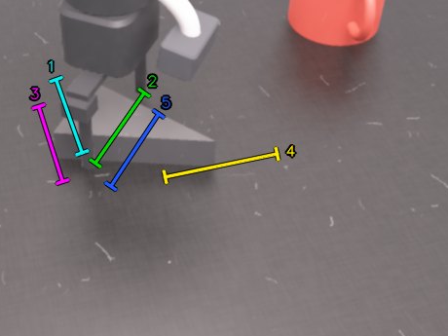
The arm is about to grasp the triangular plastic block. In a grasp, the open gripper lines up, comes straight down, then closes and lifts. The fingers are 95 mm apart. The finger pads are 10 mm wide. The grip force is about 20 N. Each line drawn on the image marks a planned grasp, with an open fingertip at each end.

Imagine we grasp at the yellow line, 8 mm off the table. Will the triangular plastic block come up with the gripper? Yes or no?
No
